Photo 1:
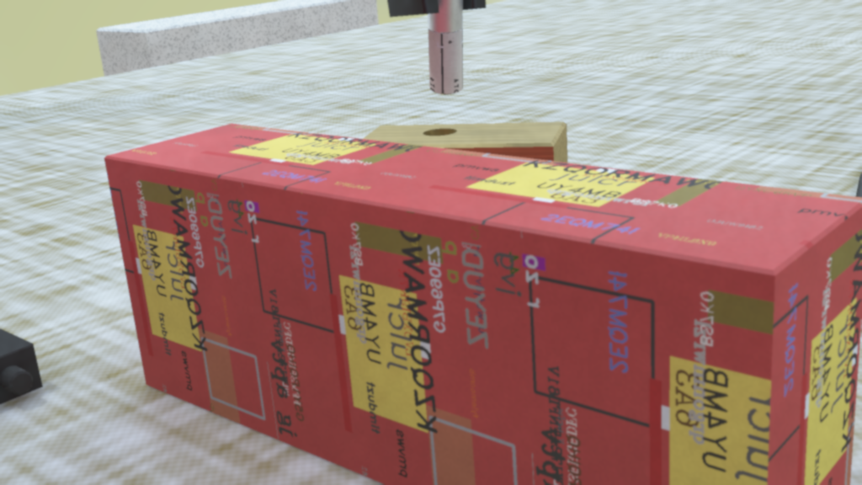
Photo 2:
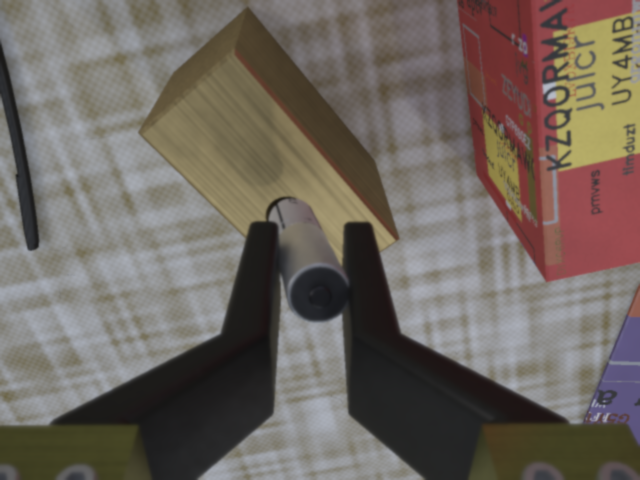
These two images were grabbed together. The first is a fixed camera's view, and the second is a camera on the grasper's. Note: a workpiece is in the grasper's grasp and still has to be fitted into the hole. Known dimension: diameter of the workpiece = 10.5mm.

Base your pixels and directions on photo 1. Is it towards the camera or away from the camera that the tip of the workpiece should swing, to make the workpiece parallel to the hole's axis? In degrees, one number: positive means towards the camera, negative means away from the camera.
13
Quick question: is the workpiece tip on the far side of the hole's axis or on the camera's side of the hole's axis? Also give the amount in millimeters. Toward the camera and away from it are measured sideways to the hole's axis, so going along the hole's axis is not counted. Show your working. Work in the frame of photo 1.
Photo 1: tip at (446,88), hole at (439,132)
Photo 2: tip at (291,220), hole at (287,215)
Let g be the gap along the axis, d the offset away from photo 1's camera, and s the offset to the right in photo 1
s ≈ 3.0 mm
In photo 1 it looks 13.3 mm out along the axis: 0.98 g + 0.21 d = 13.3
In photo 2 it looks 1.0 mm out along the axis: 0.47 g + 0.72 d - 0.51 s = 1.0
Solving: g = 14.9 mm, d = -6.2 mm
So: 6.2 mm to the camera's side
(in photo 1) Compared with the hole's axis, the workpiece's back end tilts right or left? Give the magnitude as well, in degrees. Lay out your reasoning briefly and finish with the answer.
Tip at (446,88)
20 mm back along its center line: (445,26)
If it were straight, that would be at (441,23)
The difference has a component of 3.2 px right
At about 3.31 px/mm, that's 3.2 / 3.31 = 1.0 mm
Its back end leans asin(1.0 / 20) = 3° that way, so its tip points left
So: 3° right
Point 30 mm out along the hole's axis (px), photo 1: (432,37)
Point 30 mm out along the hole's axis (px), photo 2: (287,282)
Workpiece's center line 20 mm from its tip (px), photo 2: (302,247)
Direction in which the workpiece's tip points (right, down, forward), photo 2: [-0.14, -0.30, 0.94]
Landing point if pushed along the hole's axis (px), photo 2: (291,191)
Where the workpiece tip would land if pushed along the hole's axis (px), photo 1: (449,135)
